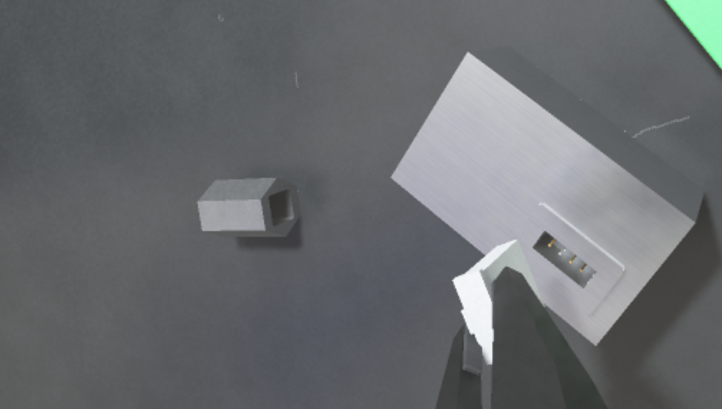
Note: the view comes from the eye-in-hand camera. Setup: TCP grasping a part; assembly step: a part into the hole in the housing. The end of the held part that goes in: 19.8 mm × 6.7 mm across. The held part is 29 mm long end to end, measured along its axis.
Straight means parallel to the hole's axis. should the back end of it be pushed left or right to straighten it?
left
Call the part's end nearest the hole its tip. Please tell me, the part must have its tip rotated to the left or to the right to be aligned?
To the right.
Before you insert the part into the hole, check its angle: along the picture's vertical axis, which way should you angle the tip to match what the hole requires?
Up
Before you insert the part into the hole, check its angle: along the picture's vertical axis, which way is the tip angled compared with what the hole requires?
Down
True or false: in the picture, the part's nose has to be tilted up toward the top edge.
True
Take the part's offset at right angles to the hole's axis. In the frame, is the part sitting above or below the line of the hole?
Above
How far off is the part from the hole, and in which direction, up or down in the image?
5 mm up
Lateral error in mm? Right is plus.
-4 mm
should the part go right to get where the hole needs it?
yes
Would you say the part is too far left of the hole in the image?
Yes
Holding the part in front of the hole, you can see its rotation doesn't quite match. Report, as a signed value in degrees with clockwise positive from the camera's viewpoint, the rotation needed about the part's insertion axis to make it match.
-32 degrees
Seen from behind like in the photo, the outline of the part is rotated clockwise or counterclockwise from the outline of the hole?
clockwise
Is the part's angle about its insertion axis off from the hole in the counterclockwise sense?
No.
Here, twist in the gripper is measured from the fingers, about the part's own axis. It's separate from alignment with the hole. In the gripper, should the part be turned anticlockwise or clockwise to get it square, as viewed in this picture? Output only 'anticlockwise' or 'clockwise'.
anticlockwise
